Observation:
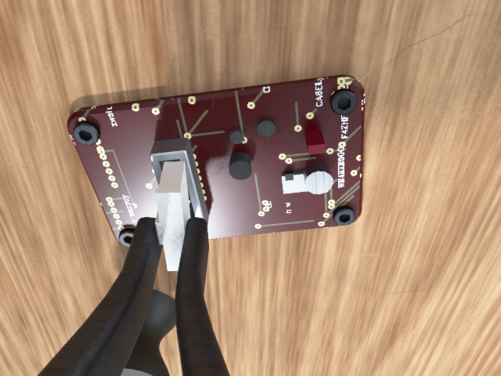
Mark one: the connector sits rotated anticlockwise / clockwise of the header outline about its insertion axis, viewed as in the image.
clockwise
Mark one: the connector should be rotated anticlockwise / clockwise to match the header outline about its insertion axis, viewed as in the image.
anticlockwise
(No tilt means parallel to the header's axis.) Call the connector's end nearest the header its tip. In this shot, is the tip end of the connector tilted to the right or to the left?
It's tilted to the left.
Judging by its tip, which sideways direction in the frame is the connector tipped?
Left
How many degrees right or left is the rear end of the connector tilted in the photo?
2° right.
